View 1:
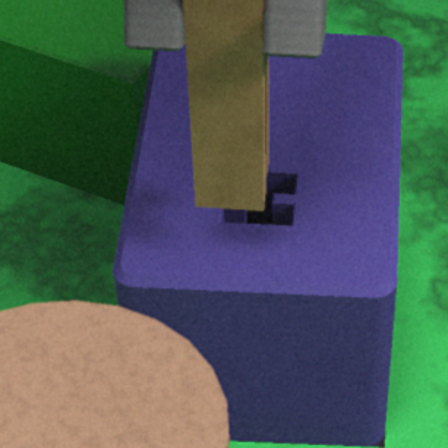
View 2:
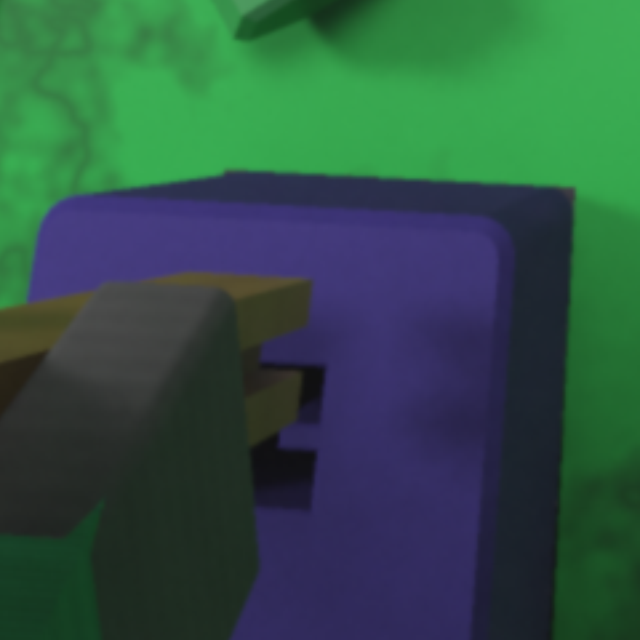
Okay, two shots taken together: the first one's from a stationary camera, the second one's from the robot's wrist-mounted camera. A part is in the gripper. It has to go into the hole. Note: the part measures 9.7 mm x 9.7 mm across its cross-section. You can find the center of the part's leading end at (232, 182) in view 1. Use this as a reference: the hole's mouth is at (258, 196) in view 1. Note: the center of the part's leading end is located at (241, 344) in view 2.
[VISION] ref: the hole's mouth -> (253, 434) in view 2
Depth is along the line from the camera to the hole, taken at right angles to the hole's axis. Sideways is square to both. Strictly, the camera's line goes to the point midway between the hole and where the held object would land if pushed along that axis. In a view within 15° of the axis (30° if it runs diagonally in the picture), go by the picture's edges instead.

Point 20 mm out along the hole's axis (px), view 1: (256, 105)
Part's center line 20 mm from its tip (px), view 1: (229, 88)
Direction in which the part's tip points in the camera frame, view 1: [-0.08, 0.62, 0.78]
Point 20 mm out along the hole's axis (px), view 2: (146, 508)
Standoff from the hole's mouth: 13.3 mm
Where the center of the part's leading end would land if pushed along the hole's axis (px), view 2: (300, 315)
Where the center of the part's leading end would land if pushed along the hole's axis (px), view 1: (235, 241)
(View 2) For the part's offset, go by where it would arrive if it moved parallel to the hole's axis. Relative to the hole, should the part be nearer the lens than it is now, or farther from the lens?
Farther
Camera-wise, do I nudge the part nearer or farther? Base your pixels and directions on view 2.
farther
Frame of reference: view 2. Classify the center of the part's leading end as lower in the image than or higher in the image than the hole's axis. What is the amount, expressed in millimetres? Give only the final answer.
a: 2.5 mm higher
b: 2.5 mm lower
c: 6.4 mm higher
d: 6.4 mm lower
c
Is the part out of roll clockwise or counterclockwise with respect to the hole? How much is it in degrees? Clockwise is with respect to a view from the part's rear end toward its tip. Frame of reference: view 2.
0 deg
